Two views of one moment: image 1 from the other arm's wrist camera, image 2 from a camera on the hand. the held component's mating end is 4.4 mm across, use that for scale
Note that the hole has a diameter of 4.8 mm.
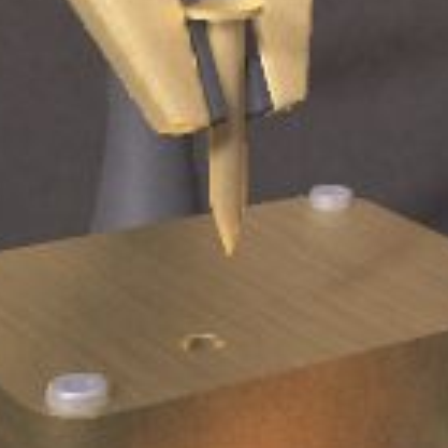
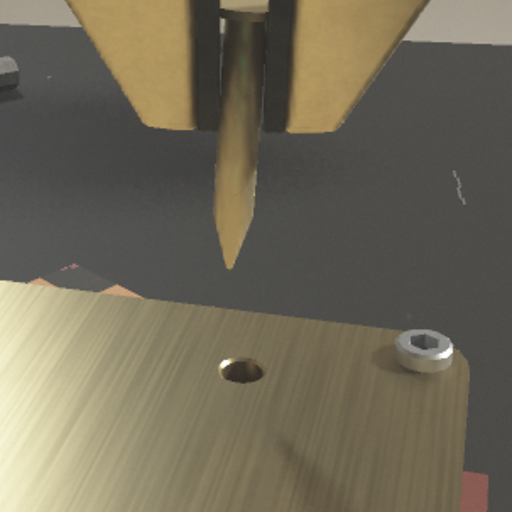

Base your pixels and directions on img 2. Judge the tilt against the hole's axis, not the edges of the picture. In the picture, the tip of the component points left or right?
left

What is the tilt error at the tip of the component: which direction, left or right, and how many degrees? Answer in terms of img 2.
Left, 2.2°

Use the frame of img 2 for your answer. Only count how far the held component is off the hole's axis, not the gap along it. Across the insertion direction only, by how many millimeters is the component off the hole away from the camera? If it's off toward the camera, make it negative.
+3.0 mm

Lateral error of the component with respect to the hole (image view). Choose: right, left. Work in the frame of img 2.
Left

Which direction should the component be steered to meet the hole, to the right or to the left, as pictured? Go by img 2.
It should be steered to the right.

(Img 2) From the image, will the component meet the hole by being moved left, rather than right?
No
